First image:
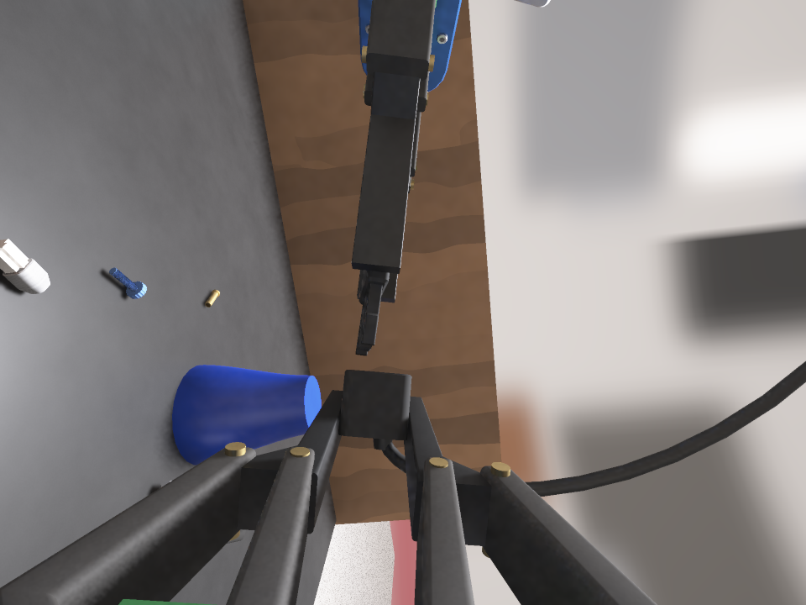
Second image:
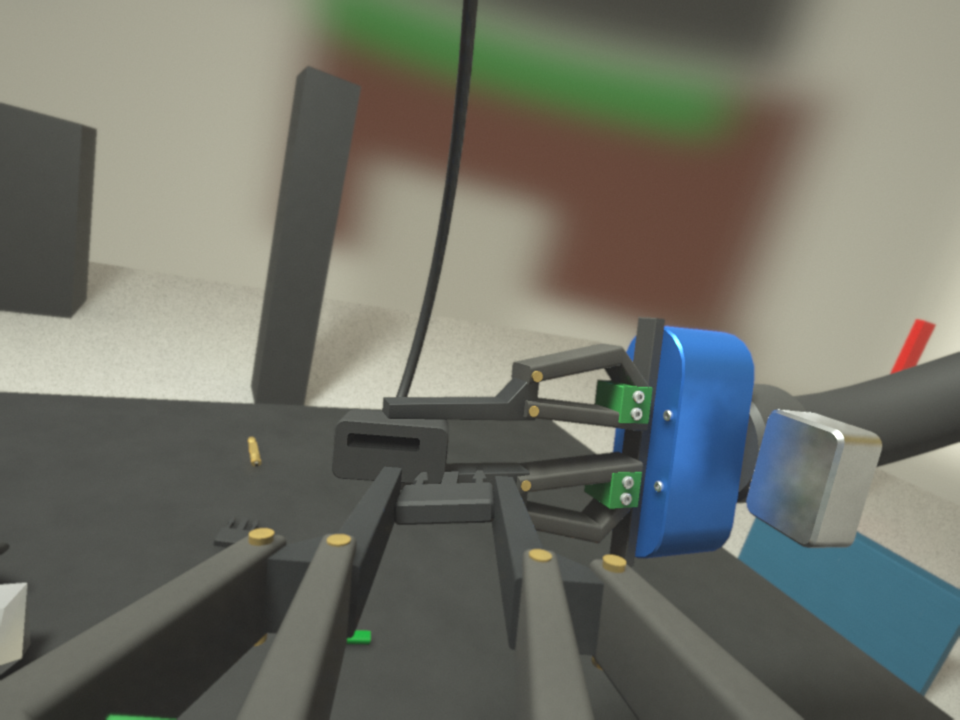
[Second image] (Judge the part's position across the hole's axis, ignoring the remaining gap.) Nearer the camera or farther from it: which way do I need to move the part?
Nearer the camera.
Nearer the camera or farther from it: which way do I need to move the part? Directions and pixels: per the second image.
Nearer the camera.
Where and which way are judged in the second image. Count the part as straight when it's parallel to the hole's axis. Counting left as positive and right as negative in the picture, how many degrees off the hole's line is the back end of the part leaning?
5°
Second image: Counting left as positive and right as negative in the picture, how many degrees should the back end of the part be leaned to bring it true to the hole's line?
-5°
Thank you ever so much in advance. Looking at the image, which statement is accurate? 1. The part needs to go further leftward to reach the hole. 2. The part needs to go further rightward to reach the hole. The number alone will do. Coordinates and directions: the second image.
1
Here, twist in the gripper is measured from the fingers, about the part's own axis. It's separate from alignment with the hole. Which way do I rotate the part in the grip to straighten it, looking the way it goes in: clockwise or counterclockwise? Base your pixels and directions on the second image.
clockwise
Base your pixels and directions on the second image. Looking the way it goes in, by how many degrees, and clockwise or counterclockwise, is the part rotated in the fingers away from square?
It's rotated 7° counterclockwise away from square.
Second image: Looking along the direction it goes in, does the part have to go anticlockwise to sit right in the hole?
No
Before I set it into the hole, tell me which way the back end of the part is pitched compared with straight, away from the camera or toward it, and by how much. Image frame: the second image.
Toward the camera by 2°
